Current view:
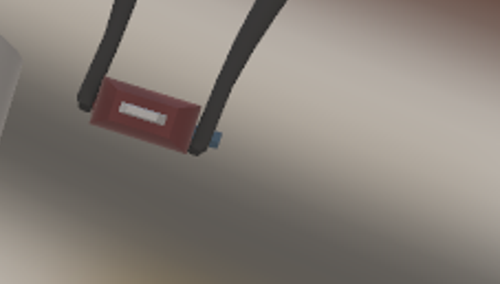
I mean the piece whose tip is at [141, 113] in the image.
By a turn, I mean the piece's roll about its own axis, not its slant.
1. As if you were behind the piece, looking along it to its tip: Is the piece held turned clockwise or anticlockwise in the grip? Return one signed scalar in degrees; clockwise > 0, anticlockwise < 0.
+5
